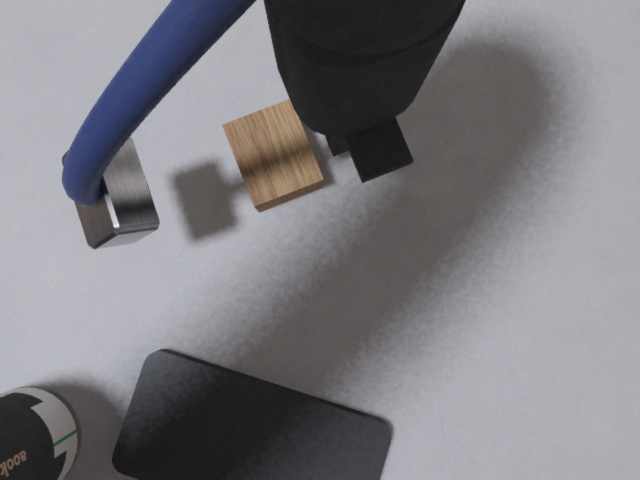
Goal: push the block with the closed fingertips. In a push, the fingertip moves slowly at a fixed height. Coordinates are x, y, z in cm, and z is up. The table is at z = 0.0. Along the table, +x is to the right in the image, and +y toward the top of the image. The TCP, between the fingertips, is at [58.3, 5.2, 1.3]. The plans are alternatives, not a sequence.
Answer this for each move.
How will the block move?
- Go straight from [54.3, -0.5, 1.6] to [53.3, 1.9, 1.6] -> It slides, and turns clockwise by about 10° (seen from above).
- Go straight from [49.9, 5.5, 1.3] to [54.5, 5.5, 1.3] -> It slides, and turns clockwise by about 25° (seen from above).
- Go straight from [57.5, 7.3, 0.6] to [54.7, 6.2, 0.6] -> It slides, and turns counterclockwise by about 15° (seen from above).
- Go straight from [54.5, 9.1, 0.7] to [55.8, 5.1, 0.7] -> It slides, and turns clockwise by about 25° (seen from above).
